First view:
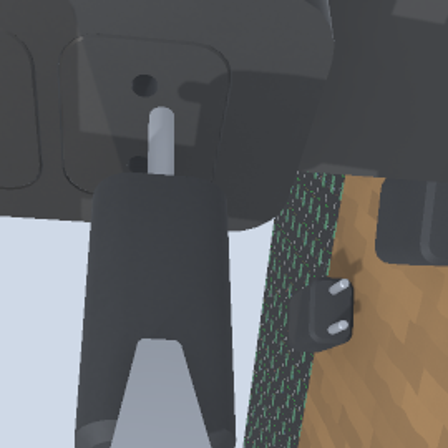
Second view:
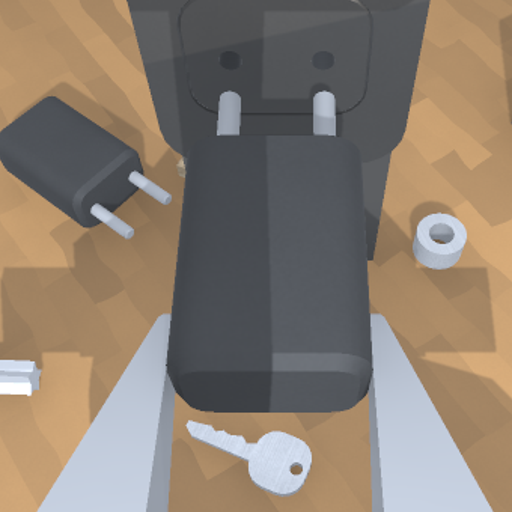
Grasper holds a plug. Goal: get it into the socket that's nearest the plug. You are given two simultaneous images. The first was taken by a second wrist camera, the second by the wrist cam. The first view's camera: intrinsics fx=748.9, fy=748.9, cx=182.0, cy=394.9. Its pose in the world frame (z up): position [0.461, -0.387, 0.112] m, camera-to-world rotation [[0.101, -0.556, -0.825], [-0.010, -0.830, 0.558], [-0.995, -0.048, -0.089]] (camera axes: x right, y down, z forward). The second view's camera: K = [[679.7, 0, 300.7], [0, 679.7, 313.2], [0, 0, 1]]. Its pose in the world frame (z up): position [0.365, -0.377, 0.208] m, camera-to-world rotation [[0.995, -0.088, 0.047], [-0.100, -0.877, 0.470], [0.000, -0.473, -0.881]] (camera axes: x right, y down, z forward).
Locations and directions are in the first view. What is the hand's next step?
Shift the plug 3 mm left. Then push it straight in.
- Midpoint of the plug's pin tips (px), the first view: (157, 156)
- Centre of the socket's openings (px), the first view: (141, 127)
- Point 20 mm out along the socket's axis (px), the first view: (139, 208)
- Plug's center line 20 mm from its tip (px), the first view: (156, 241)
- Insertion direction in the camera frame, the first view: [0.00, -0.88, 0.47]
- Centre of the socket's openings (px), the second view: (276, 60)
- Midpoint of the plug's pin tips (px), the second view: (277, 97)
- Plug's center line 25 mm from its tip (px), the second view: (275, 195)
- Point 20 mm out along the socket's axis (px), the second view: (274, 134)
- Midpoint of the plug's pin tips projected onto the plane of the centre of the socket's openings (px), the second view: (277, 72)
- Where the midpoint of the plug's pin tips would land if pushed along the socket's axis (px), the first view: (158, 128)
